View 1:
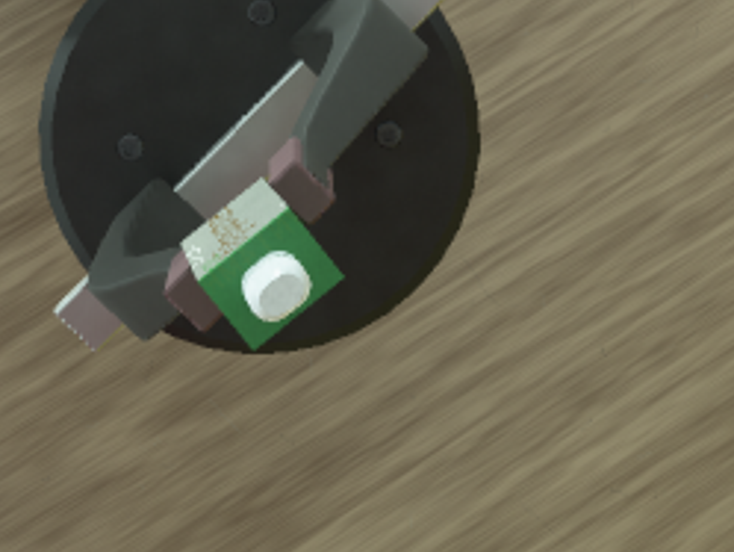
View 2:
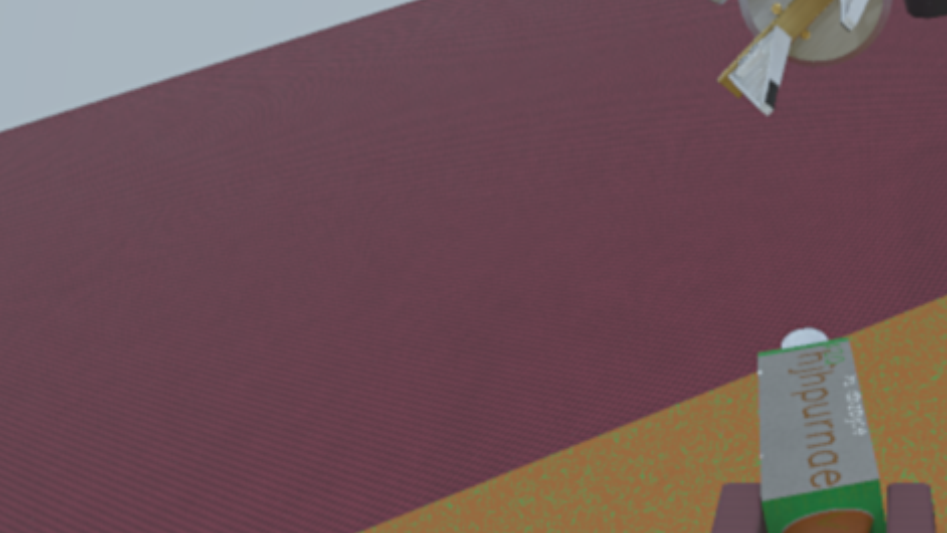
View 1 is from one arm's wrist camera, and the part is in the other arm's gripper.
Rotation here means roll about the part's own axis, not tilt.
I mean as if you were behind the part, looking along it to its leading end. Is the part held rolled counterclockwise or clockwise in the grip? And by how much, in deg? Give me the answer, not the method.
counterclockwise, 8°
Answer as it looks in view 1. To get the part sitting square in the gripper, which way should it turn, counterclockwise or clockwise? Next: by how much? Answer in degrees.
counterclockwise, 8°
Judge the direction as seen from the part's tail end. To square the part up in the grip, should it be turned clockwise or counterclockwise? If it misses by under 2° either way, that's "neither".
clockwise
